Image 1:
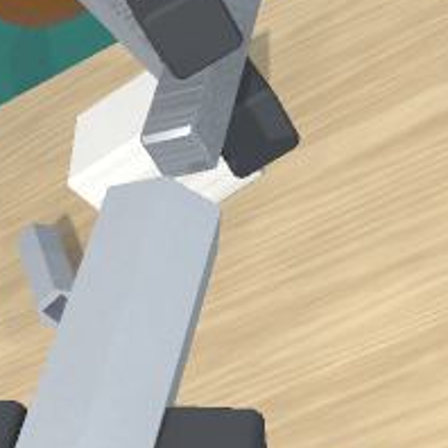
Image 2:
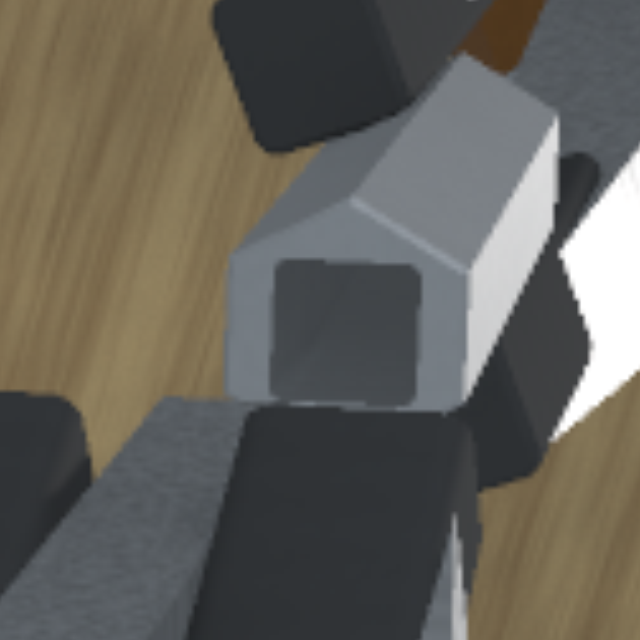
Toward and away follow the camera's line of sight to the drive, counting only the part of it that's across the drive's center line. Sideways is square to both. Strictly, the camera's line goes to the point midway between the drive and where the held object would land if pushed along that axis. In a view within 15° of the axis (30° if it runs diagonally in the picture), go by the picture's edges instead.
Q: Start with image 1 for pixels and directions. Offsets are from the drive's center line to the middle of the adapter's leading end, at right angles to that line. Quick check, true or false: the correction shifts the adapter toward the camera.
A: False
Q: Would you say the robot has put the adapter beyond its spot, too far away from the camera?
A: No
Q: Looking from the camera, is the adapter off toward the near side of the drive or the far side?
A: Near side
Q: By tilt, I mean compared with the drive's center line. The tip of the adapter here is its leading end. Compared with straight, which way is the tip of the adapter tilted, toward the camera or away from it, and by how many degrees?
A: Toward the camera, 3°
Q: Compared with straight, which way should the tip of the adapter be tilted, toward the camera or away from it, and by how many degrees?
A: Away from the camera, 3°
